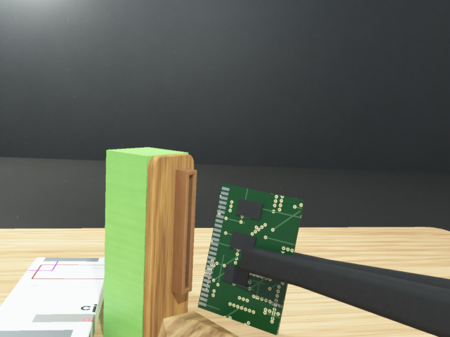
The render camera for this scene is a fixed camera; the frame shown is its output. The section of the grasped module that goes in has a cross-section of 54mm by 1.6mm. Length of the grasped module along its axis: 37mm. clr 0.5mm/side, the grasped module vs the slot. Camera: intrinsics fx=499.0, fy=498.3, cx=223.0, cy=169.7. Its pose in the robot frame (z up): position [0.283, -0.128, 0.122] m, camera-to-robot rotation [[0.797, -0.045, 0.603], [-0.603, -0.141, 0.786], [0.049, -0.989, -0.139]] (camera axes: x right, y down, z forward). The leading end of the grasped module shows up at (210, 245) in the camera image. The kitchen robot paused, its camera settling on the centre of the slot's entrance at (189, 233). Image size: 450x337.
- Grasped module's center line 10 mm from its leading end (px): (230, 250)
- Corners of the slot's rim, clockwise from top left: (190, 176), (194, 175), (189, 287), (185, 289)
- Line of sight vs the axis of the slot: 51.5°
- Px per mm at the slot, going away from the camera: 1.3
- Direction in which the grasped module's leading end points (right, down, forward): [-0.86, -0.17, 0.49]
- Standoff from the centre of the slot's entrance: 21.7 mm
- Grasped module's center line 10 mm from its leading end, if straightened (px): (229, 250)
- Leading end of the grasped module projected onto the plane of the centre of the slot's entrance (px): (173, 234)
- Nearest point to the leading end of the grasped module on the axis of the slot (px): (226, 242)
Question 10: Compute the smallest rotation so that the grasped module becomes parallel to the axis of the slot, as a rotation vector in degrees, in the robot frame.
[-3, -1, -7]
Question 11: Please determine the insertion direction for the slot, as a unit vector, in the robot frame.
[-0.27, 0.96, 0.00]
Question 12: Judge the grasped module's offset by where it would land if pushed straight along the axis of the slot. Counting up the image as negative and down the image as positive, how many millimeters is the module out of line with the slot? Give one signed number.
+2.7 mm
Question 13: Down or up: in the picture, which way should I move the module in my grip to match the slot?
up
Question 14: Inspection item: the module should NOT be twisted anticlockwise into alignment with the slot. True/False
False
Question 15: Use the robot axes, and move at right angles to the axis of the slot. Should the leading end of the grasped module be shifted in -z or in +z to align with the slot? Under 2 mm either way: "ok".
ok
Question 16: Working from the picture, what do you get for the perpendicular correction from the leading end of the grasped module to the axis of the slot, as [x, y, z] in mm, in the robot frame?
[11.1, 3.2, -1.3]
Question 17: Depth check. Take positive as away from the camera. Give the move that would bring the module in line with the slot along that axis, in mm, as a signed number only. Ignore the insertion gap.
+11.3
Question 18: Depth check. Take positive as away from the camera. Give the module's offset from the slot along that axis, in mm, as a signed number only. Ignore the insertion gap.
-11.3
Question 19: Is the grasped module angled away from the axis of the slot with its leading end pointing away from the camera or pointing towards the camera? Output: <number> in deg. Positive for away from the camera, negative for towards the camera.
-7.2
